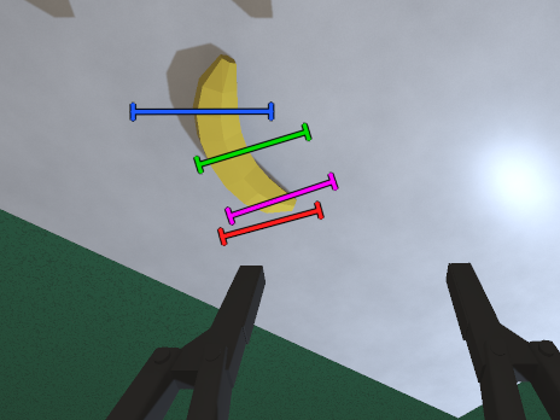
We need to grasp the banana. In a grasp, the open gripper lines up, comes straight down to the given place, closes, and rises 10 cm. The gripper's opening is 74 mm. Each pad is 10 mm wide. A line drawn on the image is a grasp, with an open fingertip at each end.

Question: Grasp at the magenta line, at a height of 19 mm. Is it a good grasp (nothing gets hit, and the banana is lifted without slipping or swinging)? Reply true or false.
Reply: false
